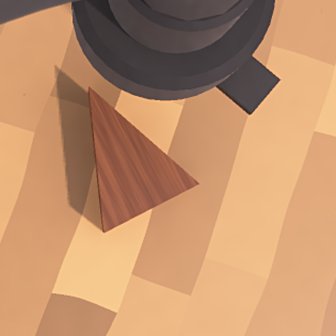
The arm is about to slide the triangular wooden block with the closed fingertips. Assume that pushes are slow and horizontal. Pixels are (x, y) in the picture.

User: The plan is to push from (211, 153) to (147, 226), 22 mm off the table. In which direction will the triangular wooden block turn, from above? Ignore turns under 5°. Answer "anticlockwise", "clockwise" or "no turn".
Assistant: clockwise
